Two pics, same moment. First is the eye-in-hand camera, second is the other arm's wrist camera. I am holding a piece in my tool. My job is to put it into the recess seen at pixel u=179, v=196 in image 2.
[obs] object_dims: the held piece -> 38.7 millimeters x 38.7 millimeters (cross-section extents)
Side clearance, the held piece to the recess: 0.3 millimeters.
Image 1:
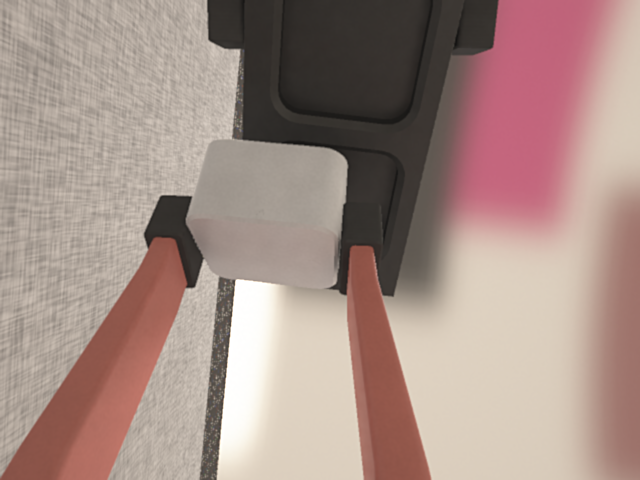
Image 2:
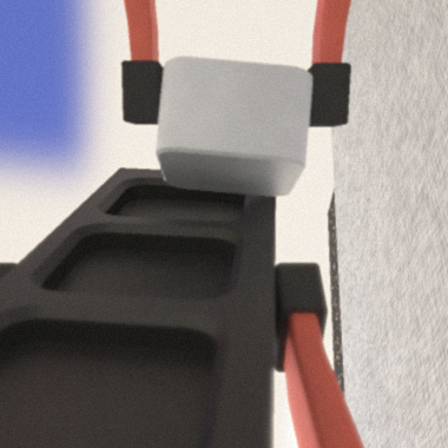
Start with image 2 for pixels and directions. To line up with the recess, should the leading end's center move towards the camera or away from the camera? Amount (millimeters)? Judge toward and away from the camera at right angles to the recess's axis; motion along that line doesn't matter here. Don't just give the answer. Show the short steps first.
Image 2: leading end at (229,176), recess at (179,196)
Image 1: leading end at (281,183), recess at (330,207)
Let g be the gap along the axis, d the offset away from image 2's camera, and s the offset to the right in image 2
s ≈ 14.3 mm
In image 2 it looks 5.6 mm out along the axis: 0.96 g + 0.28 d - 0.01 s = 5.6
In image 1 it looks -6.0 mm out along the axis: 0.49 g + 0.87 d + 0.06 s = -6.0
Solving: g = 9.9 mm, d = -13.5 mm
=> 13.5 mm away
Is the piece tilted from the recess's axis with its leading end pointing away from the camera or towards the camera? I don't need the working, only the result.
Towards
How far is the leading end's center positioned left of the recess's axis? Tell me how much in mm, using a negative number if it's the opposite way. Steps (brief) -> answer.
Leading end at (229,176), recess at (179,196)
Gap along the axis ≈ 9.9 mm
Pushed straight in, it lands at (228,210)
Its miss has a component of 48.7 px right
Scale that way ≈ 3.4 px/mm
Offset = 48.7 / 3.4 = 14.3 mm
=> -14.3
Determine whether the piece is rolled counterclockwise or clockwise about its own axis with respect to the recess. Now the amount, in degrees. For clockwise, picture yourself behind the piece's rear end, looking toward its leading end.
4° counterclockwise
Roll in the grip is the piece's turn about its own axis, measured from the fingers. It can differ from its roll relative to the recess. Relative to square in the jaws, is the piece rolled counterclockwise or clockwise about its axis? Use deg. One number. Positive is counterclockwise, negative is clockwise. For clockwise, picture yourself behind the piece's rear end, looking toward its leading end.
+1
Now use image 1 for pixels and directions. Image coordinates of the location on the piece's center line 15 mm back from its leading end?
(272,227)
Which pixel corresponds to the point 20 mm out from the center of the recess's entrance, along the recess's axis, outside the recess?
(328,241)
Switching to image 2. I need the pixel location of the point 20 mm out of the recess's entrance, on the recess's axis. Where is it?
(179,129)
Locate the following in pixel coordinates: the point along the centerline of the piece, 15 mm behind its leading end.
(233,124)
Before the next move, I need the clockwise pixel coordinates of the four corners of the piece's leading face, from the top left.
(155,149), (305,163), (287,197), (167,187)
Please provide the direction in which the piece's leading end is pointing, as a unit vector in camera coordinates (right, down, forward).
[-0.09, 0.99, -0.09]
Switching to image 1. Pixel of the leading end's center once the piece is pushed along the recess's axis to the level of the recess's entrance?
(285,169)
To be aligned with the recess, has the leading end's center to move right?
Yes
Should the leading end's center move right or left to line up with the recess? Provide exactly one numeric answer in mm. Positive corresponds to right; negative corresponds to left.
+16.5
